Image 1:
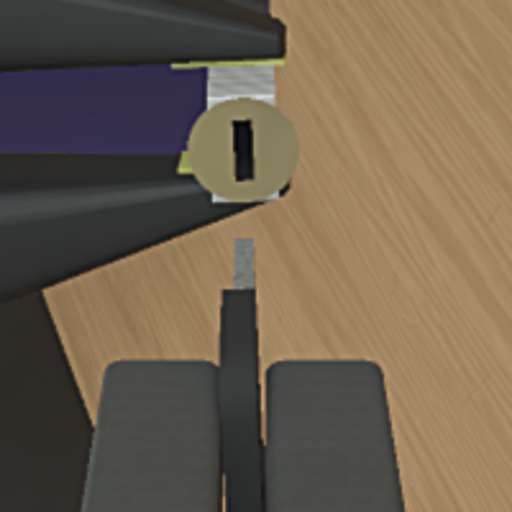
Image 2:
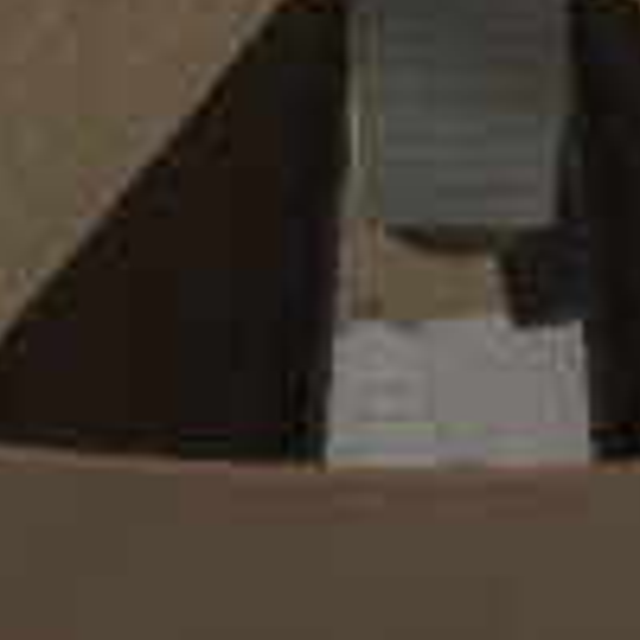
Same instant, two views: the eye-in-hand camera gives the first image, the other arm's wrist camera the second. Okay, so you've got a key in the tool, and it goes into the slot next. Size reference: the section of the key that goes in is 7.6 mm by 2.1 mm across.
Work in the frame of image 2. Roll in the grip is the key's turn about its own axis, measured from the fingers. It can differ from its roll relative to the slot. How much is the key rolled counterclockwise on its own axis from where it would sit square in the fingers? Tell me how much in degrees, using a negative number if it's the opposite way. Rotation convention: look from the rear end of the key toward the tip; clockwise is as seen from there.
+3
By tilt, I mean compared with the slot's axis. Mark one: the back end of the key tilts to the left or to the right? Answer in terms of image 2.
right
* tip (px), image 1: [245, 260]
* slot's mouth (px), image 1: [243, 150]
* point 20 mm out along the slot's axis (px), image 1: [243, 214]
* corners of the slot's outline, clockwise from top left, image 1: [231, 120], [252, 119], [255, 180], [235, 181]
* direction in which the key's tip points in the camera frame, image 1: [0.01, -0.35, 0.94]
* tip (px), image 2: [368, 311]
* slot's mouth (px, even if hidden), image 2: [458, 188]
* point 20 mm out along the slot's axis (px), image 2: [458, 335]
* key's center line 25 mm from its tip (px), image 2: [398, 461]
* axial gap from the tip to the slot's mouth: 16 mm
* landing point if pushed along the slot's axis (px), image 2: [360, 189]
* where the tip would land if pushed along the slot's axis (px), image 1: [245, 205]
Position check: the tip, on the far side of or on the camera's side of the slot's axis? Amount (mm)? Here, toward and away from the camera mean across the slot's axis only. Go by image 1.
far side, 7 mm
